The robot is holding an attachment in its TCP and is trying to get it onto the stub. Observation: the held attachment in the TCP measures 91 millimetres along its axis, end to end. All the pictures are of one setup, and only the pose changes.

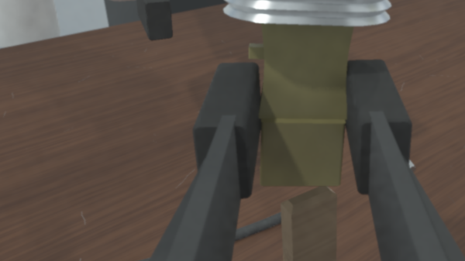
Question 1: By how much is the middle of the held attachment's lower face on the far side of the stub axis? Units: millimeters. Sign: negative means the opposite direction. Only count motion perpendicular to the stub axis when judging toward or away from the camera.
+1

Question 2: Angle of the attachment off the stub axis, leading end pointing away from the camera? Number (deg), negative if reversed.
-4

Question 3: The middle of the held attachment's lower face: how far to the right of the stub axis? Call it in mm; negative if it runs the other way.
-2

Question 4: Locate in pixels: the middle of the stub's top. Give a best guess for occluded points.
(309, 194)

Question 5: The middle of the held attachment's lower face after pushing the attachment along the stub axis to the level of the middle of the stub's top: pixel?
(300, 193)

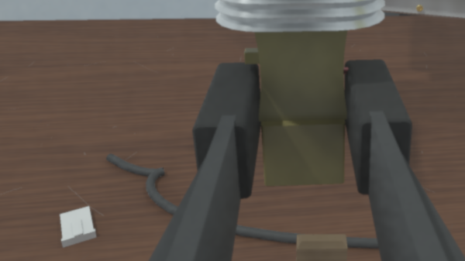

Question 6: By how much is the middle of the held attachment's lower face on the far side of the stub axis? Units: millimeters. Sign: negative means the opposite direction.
-1

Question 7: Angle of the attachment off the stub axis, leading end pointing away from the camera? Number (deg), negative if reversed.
-1

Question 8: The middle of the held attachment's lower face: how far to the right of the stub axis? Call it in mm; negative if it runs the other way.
-6

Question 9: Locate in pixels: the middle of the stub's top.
(321, 237)

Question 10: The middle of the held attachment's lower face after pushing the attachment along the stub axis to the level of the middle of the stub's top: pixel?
(302, 238)

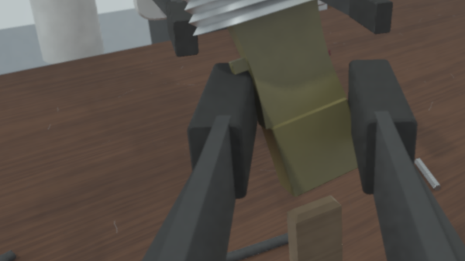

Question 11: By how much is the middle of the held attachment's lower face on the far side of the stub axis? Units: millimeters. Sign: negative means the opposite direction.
-6

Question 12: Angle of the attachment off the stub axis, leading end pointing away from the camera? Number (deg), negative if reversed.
-11

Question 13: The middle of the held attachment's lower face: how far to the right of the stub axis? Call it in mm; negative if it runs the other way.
+3

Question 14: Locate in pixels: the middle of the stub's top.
(314, 204)

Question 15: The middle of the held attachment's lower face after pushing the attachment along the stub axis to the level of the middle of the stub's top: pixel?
(324, 217)

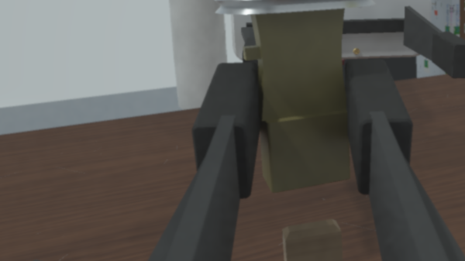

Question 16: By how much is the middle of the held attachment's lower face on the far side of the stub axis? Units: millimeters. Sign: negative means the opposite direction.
+3

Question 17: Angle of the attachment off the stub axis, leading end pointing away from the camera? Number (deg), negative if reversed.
0

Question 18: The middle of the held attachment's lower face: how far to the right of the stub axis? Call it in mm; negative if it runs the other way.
-1

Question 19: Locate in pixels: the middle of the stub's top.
(311, 225)

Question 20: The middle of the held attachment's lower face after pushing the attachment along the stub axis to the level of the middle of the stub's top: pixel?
(308, 219)

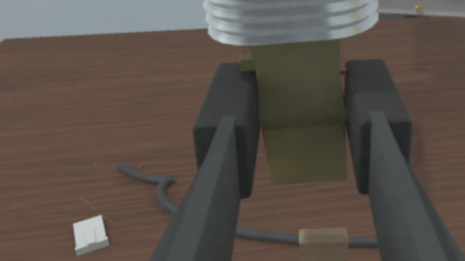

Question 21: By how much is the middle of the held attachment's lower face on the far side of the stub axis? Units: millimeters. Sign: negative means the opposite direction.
-3

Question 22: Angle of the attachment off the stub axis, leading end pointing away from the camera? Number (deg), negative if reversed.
+6

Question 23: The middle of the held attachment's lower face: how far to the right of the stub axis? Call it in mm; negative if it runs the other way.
-4

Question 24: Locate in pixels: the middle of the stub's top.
(323, 231)

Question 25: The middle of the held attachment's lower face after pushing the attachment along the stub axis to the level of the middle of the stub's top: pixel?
(310, 239)

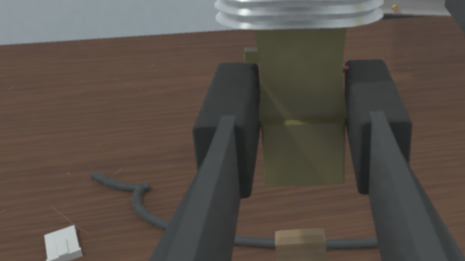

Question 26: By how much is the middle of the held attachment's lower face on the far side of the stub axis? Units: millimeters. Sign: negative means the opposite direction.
-3

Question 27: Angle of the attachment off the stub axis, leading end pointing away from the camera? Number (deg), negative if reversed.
-1

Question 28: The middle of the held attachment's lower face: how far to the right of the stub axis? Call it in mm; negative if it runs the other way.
+2

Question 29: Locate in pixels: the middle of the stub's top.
(300, 232)

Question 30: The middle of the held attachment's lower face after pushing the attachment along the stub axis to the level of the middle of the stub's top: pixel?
(306, 239)
